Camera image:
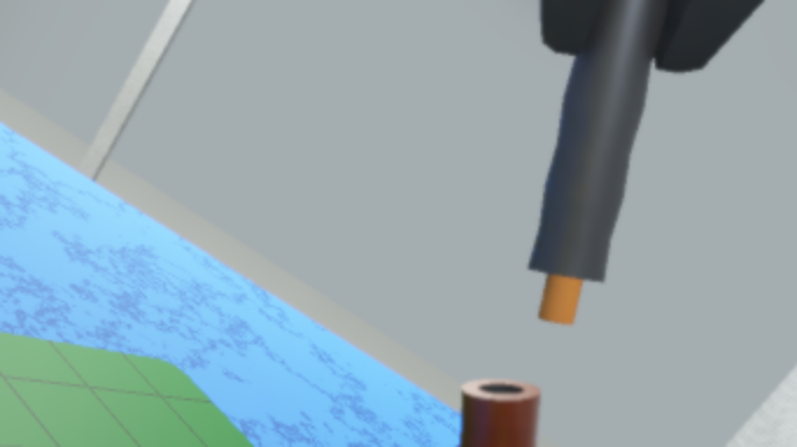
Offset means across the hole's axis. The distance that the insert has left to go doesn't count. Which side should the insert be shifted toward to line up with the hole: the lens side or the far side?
the lens side
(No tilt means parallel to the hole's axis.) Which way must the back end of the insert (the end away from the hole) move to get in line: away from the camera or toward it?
Toward it
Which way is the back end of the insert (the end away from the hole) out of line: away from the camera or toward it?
Away from the camera
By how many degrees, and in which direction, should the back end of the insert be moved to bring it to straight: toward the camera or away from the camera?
5°, toward the camera
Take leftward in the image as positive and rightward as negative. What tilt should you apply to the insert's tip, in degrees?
-8°
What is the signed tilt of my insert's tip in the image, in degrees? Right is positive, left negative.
-8°
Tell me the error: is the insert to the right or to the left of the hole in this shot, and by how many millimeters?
To the right, 7 millimeters
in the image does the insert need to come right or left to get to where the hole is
left
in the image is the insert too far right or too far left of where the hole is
too far right
